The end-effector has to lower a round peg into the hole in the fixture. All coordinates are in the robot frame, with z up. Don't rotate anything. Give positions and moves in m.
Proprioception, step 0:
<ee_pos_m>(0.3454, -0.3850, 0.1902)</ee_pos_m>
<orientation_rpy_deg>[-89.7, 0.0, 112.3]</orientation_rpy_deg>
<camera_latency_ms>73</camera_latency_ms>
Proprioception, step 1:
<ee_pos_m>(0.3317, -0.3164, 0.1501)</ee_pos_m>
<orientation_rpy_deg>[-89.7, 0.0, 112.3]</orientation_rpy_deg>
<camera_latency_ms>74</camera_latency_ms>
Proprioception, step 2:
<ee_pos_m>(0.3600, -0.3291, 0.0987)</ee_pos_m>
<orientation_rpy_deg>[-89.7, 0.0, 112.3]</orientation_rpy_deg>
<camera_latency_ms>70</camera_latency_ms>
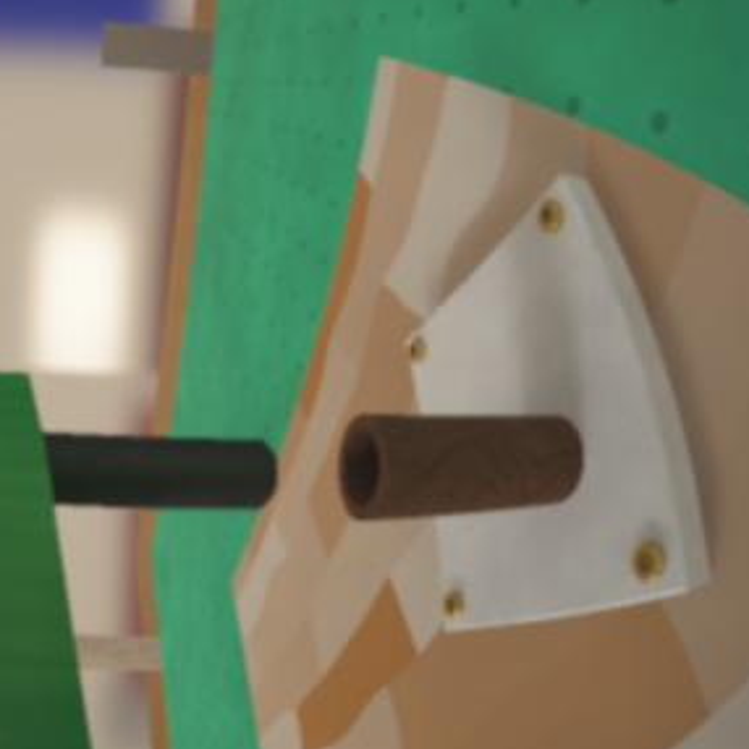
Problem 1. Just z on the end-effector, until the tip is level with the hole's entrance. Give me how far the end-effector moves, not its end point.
(0.0000, 0.0000, -0.0147)
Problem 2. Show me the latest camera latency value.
70 ms
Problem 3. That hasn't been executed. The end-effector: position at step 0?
(0.3454, -0.3850, 0.1902)
